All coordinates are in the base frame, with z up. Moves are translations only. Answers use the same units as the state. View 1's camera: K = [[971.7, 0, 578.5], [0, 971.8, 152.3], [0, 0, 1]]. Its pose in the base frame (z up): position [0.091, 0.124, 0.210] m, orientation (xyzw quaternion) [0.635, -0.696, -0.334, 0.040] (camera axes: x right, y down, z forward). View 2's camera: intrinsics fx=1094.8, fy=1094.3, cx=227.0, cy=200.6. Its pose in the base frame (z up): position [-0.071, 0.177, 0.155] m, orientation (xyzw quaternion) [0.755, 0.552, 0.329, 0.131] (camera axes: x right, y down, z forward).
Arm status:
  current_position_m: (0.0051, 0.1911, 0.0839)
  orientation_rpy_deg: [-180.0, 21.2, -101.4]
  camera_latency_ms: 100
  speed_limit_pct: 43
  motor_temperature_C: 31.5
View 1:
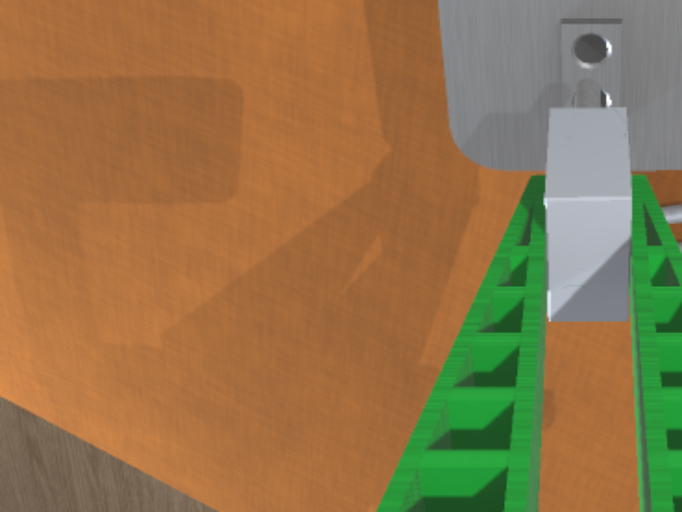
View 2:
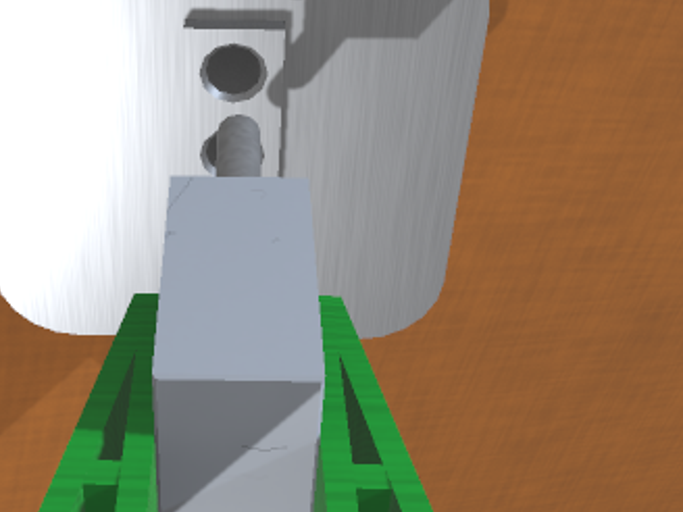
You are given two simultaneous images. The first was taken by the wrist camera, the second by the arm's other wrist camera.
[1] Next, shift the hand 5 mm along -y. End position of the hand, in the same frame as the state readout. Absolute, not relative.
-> (0.0051, 0.1861, 0.0839)
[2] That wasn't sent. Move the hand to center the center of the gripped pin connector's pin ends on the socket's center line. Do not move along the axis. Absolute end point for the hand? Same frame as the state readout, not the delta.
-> (0.0057, 0.1904, 0.0837)
